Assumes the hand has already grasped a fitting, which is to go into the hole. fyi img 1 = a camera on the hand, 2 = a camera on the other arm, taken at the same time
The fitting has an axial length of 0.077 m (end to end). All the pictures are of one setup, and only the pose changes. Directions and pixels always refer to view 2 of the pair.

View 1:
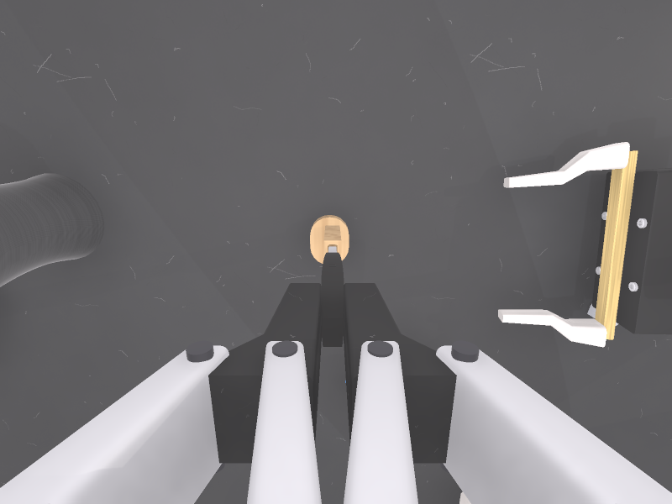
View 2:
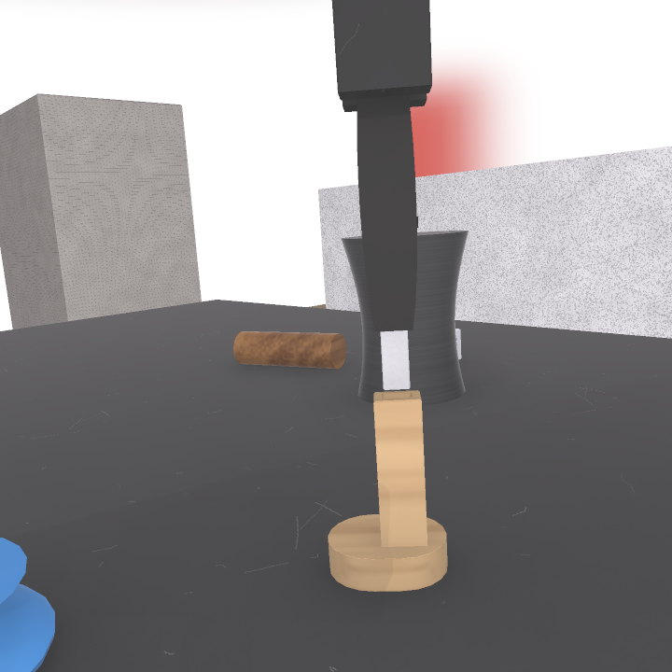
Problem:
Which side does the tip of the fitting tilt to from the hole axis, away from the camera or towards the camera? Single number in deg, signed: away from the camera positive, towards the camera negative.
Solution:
0
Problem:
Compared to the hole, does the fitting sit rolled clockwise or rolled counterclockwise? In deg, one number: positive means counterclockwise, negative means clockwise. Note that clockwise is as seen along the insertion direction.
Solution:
0
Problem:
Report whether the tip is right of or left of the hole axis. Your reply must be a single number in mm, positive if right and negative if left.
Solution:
0
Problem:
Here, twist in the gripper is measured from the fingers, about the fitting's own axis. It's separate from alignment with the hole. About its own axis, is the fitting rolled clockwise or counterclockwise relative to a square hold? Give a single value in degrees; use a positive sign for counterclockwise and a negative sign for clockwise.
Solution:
0
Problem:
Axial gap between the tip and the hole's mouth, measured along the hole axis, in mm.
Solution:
2 mm

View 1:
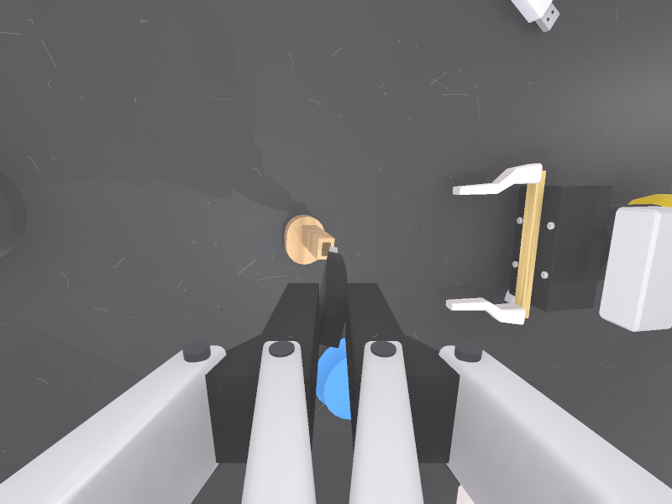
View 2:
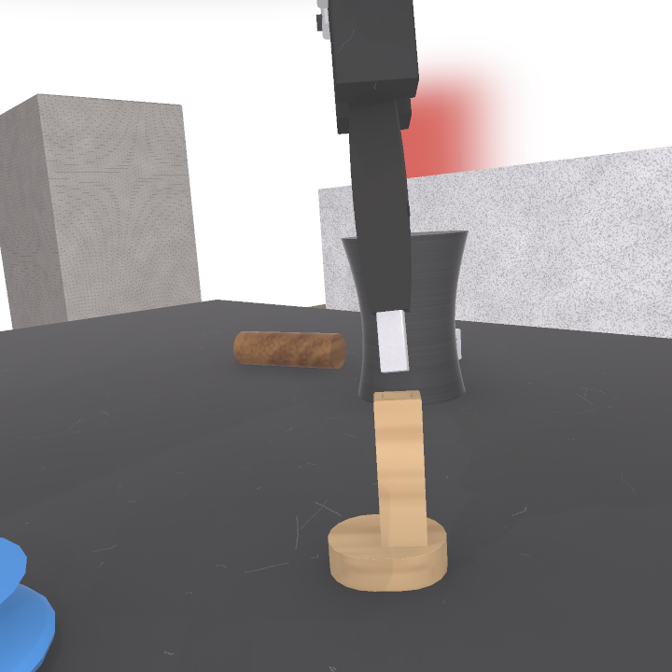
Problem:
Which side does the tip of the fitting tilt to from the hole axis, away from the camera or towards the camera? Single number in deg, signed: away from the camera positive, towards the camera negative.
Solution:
-17
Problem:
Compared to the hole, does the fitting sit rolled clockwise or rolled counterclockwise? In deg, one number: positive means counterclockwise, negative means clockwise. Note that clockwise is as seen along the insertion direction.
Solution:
-8
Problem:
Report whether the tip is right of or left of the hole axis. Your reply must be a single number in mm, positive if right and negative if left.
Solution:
0
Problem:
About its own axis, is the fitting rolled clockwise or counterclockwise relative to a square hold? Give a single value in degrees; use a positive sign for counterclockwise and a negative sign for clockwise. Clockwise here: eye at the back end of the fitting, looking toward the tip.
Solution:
-13
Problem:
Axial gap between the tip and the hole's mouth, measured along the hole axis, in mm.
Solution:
6 mm

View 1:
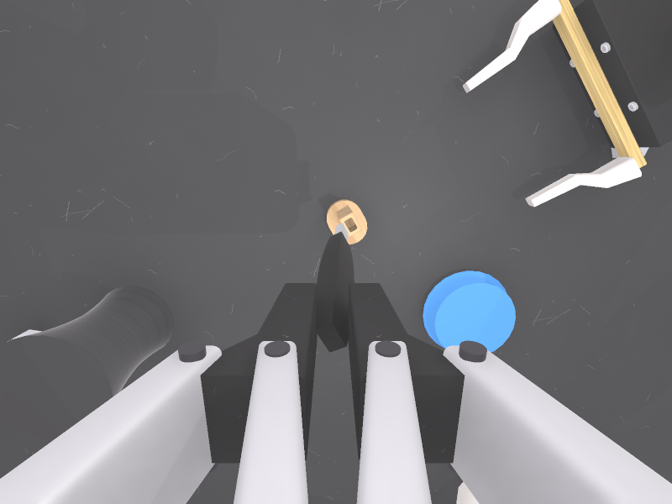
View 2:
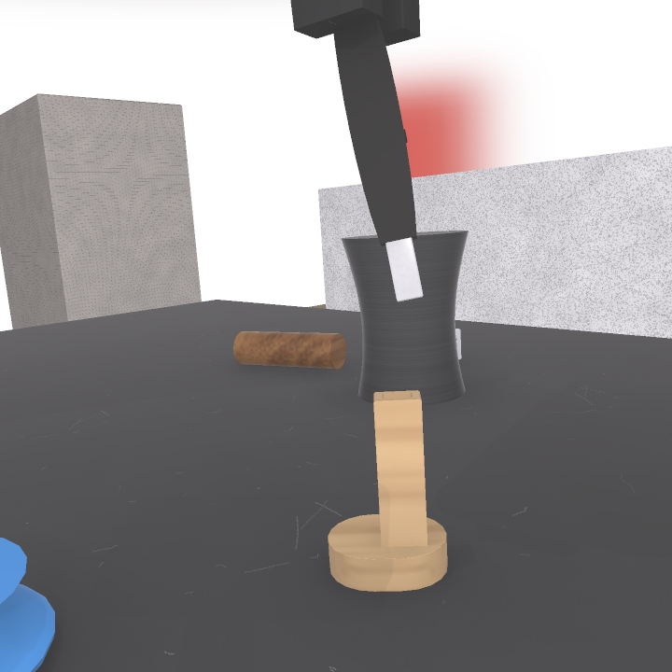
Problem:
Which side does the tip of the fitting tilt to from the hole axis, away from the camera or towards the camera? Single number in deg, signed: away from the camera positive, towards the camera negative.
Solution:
-11
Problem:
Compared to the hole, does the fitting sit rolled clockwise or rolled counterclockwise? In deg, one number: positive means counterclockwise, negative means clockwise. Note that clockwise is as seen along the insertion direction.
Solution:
-3
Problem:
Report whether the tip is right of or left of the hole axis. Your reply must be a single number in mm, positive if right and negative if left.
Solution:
4
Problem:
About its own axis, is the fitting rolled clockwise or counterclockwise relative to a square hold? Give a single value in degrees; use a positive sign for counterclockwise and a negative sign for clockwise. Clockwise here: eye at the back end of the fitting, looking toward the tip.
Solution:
28
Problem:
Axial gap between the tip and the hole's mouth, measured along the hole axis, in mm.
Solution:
23 mm

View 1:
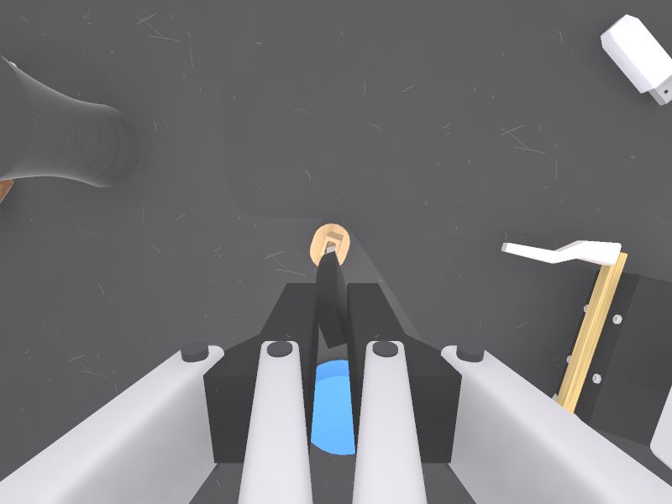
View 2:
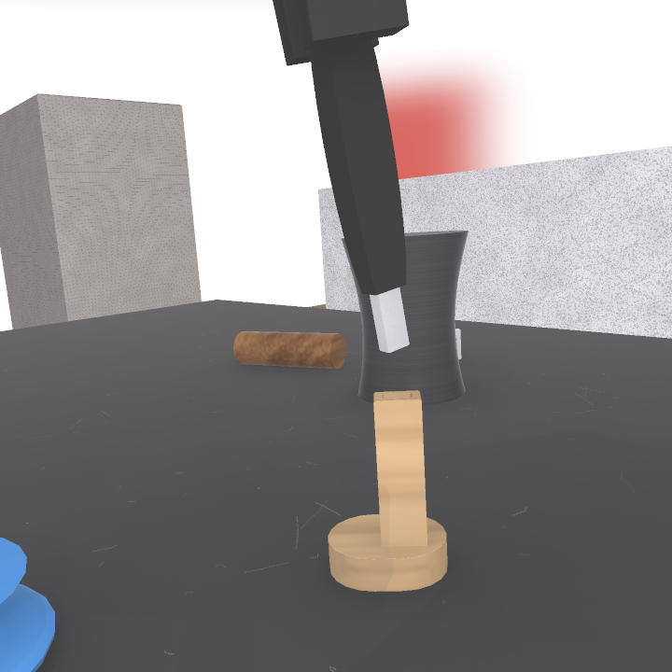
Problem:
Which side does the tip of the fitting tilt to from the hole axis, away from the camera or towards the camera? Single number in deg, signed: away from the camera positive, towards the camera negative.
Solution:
7
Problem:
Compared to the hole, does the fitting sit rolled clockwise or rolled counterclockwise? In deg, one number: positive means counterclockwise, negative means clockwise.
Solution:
37
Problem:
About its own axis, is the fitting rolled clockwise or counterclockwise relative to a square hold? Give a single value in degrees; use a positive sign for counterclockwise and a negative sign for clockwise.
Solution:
19
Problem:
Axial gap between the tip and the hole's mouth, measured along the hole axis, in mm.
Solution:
12 mm
